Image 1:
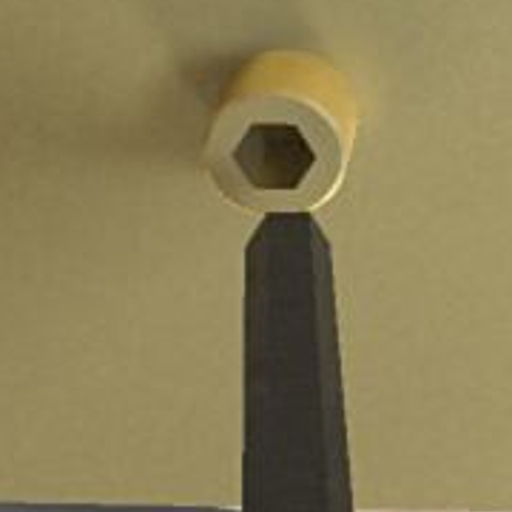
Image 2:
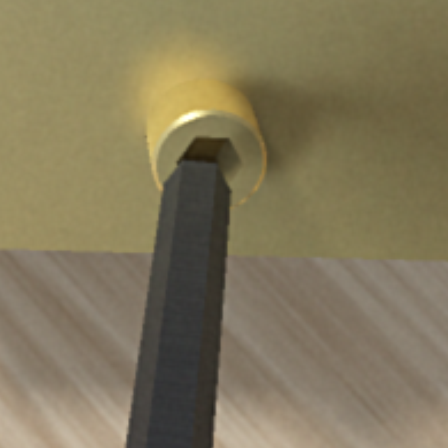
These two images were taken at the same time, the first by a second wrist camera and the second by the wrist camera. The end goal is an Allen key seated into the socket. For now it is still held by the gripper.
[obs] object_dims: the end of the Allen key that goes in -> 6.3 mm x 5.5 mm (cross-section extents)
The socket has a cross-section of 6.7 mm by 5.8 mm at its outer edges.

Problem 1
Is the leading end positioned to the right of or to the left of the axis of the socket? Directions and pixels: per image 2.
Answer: left
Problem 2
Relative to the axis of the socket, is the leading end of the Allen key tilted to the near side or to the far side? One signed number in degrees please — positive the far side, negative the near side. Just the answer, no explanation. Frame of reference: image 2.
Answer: -2
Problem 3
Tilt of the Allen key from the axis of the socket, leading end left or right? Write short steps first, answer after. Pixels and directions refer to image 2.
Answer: Leading end at (197,185)
30 mm back along its center line: (174,399)
If it were straight, that would be at (239,375)
The difference has a component of 69.5 px left
At about 13.3 px/mm, that's 69.5 / 13.3 = 5.2 mm
Its tail end leans asin(5.2 / 30) = 10° that way, so its leading end points right
So: right
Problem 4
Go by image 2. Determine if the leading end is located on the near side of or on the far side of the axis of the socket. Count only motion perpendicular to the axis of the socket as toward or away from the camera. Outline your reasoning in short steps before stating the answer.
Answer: Image 2: leading end at (197,185), socket at (209,164)
Image 1: leading end at (287,243), socket at (274,156)
Let g be the gap along the axis, d the offset away from image 2's camera, and s the offset to the right in image 2
s ≈ -1.6 mm
In image 2 it looks 1.6 mm out along the axis: 0.47 g + 0.88 d + 0.01 s = 1.6
In image 1 it looks 5.9 mm out along the axis: 0.48 g - 0.74 d + 0.46 s = 5.9
Solving: g = 9.1 mm, d = -3.0 mm
So: near side
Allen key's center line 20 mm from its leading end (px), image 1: (292,376)
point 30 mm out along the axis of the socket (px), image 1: (204,375)
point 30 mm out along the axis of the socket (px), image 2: (251,336)
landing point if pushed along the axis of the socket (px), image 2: (187,140)
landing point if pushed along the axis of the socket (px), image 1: (304,184)
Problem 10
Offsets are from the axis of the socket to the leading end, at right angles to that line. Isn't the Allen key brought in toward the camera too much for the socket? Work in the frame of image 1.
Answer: No
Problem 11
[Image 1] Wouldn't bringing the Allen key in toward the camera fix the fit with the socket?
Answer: Yes
